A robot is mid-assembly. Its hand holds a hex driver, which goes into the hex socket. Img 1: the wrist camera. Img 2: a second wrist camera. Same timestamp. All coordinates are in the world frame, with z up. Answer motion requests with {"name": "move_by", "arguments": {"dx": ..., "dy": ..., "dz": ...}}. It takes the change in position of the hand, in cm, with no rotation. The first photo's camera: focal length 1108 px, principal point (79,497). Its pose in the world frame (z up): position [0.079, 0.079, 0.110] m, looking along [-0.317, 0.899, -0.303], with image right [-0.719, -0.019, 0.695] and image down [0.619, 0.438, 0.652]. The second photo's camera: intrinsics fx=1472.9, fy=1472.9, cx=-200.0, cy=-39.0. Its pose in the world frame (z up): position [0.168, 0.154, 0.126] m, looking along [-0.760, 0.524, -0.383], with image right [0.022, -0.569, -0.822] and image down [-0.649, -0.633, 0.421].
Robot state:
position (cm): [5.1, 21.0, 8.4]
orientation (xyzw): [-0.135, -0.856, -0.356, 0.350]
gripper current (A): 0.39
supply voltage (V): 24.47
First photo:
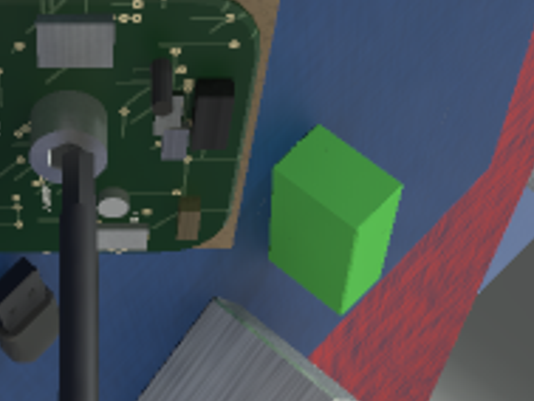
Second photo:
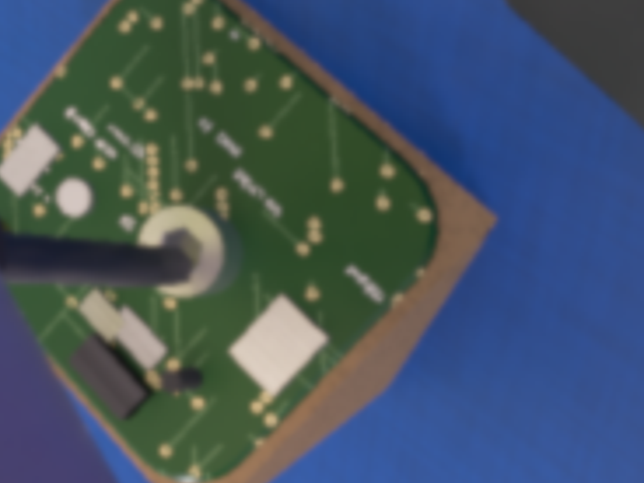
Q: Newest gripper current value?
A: 0.39 A
